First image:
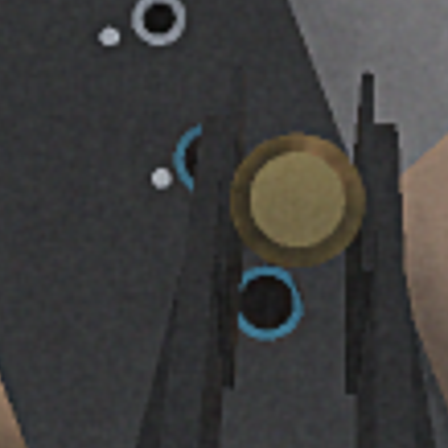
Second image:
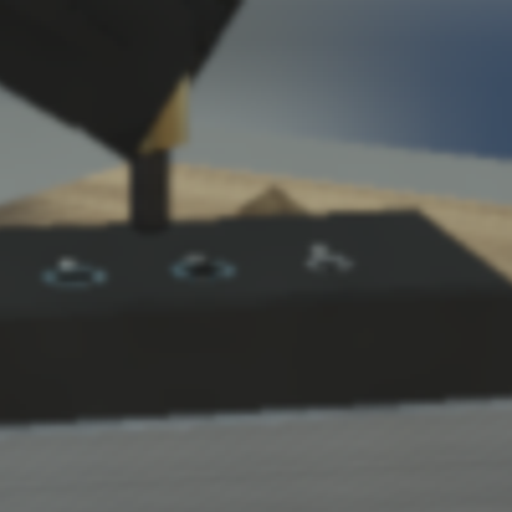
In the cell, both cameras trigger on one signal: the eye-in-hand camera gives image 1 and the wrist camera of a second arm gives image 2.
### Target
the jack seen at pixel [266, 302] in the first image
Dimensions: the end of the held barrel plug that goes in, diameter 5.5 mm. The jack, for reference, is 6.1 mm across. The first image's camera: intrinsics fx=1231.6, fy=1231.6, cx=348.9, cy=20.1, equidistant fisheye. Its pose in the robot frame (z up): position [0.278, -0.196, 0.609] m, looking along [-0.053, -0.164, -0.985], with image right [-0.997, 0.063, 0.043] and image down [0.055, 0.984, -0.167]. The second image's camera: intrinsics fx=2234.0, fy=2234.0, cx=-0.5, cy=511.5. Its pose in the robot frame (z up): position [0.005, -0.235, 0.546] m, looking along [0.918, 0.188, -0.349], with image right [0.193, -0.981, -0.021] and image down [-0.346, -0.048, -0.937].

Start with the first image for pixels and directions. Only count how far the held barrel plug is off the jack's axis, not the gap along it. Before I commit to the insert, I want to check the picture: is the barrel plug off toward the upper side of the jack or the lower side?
It's off toward the upper side in the picture.
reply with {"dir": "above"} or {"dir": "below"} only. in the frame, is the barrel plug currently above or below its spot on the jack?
{"dir": "above"}
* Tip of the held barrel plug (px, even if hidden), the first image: [296, 205]
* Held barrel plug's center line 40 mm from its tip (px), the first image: [297, 200]
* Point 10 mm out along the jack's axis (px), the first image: [264, 308]
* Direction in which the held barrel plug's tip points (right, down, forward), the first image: [-0.04, 0.16, 0.99]
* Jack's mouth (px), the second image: [74, 276]
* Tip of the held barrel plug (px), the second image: [150, 229]
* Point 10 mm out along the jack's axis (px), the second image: [73, 200]
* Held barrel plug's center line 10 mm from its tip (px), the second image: [149, 150]
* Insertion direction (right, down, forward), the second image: [0.02, 0.94, 0.35]
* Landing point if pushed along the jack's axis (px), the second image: [149, 286]
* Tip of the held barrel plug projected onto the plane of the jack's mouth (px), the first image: [296, 206]
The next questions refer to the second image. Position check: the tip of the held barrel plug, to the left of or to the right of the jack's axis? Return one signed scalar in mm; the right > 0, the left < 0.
9.6
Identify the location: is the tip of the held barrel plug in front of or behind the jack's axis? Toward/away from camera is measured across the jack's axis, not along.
In front
